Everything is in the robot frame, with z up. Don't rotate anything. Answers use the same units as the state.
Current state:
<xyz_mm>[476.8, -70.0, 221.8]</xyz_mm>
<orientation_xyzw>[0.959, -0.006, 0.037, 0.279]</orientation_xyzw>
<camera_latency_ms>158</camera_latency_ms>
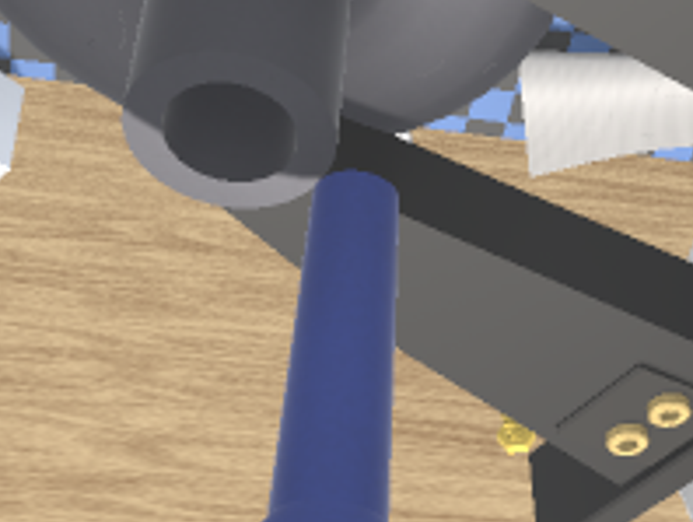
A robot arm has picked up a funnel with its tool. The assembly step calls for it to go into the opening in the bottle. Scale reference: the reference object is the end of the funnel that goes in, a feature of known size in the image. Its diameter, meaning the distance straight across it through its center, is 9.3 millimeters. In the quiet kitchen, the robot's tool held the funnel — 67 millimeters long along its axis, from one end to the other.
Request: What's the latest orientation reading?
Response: [0.959, -0.006, 0.037, 0.279]
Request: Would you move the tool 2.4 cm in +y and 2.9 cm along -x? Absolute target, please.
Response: [447.8, -46.0, 221.8]
